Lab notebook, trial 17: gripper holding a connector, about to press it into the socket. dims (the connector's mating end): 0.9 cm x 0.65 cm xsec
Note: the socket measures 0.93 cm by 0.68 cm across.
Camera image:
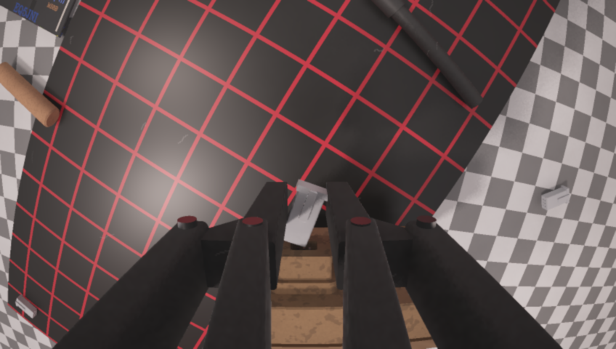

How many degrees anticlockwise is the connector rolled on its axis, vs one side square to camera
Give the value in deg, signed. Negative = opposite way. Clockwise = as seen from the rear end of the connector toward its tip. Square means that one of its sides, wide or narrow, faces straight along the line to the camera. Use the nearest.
7

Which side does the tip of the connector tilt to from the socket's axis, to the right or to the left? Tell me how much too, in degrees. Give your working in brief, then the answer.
Tip at (293, 239)
10 mm back along its center line: (303, 214)
If it were straight, that would be at (292, 212)
The difference has a component of 10.4 px to the right
At about 3.0 px/mm, that's 10.4 / 3.0 = 3.5 mm
Its rear end leans asin(3.5 / 10) = 20° that way, so its tip points to the left
Final answer: 20° left

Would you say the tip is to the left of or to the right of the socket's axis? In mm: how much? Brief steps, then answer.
Tip at (293, 239), socket at (303, 245)
Gap along the axis ≈ 2.0 mm
Pushed straight in, it lands at (293, 244)
Its miss has a component of 10.5 px to the left
Scale that way ≈ 2.9 px/mm
Offset = 10.5 / 2.9 = 3.6 mm
Final answer: 3.6 mm left
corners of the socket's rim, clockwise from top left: (290, 241), (317, 241), (317, 249), (290, 249)
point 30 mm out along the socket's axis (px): (303, 159)
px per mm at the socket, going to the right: 2.9
